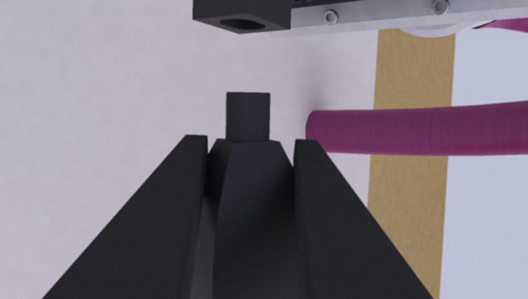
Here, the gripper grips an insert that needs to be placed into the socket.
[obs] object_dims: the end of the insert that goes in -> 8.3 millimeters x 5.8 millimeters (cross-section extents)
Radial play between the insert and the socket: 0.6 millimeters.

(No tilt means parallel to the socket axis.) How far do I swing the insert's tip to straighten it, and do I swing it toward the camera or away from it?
4°, away from the camera

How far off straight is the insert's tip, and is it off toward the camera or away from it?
4°, toward the camera

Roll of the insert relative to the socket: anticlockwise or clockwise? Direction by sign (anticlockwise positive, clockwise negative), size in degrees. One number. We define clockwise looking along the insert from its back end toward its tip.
+31

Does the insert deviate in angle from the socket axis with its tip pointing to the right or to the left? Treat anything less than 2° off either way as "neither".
neither

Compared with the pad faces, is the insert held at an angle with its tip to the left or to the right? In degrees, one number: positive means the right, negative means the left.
-1

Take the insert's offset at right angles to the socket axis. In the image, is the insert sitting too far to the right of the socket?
Yes

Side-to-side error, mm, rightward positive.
1.4 mm

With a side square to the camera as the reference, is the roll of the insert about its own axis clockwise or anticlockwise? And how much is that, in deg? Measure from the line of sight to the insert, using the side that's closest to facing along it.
Clockwise, 24°

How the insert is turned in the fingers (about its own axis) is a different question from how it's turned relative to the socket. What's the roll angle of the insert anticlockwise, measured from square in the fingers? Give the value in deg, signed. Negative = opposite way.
-25

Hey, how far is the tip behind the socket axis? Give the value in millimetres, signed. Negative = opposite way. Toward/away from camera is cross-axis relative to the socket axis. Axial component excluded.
-1.1

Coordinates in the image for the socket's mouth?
(242,24)

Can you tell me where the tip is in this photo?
(248,92)

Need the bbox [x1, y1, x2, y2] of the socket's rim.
[219, 19, 265, 29]

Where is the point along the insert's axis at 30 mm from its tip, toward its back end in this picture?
(245,253)

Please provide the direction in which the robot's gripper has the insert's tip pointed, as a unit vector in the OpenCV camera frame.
[0.02, -0.99, -0.12]

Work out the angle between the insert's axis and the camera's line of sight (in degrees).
90°

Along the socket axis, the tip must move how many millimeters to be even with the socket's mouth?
12.2 mm

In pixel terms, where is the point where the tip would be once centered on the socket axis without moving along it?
(240,92)

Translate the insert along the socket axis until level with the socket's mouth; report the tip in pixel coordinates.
(250,23)
